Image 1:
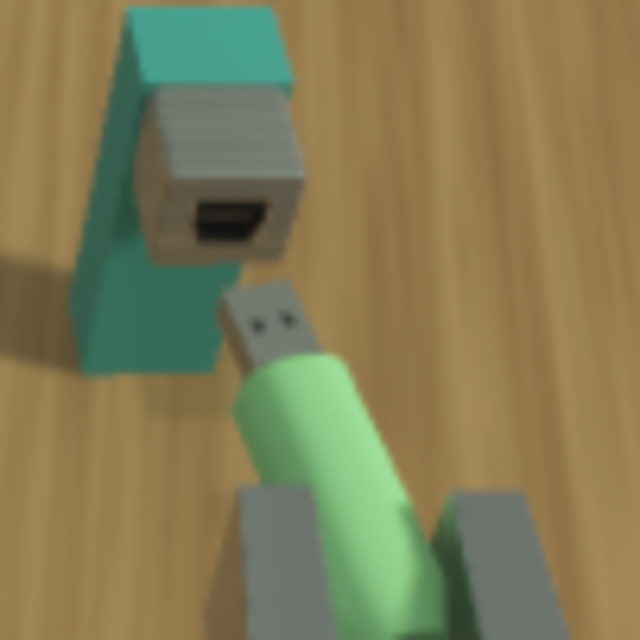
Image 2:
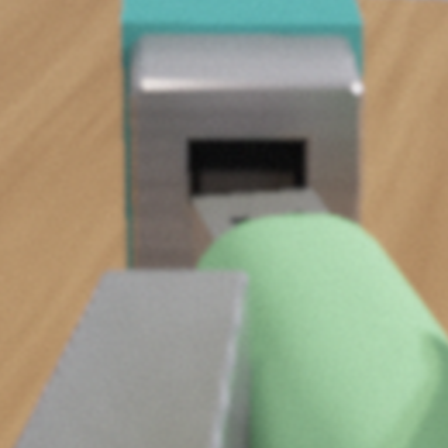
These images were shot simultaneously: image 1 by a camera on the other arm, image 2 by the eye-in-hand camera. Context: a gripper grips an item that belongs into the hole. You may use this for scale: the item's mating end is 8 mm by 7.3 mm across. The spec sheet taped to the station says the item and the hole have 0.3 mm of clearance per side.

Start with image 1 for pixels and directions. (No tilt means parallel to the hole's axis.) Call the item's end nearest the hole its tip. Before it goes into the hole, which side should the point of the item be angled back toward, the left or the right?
It should be angled back toward the right.

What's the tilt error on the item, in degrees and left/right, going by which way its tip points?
8° left

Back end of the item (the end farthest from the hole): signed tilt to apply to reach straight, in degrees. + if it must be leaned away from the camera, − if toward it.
-3°

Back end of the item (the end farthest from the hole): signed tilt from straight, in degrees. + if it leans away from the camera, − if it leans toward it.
3°
